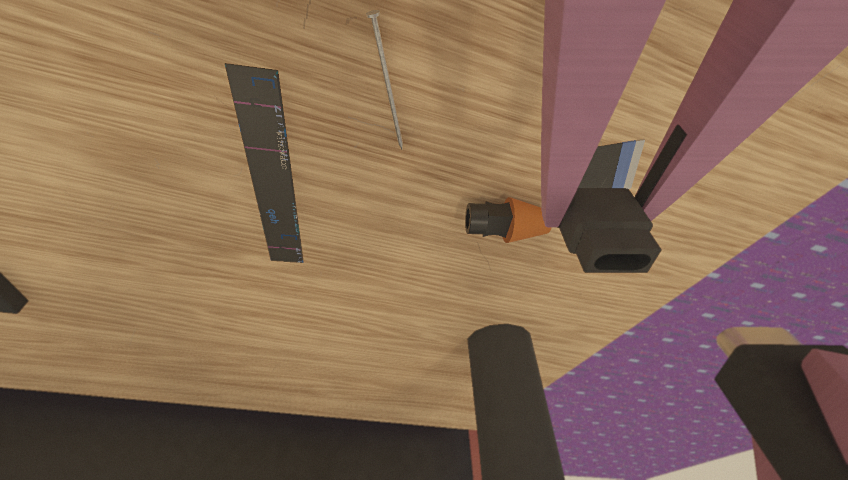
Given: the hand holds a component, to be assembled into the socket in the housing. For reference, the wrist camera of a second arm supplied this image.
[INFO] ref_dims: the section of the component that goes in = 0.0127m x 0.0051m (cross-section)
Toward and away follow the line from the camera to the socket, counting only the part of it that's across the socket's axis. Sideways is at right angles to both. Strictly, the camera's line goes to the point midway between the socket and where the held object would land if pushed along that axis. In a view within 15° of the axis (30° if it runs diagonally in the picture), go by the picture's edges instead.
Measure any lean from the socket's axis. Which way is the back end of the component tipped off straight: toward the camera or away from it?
The back end is tipped toward the camera.
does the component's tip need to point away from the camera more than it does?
no
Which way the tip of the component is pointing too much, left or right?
It points too much to the left.
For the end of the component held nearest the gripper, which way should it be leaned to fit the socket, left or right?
left
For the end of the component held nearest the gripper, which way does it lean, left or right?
right
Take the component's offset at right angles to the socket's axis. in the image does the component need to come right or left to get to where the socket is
left
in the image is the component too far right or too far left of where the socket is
too far right
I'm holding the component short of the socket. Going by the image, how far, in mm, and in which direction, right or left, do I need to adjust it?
13.0 mm, left
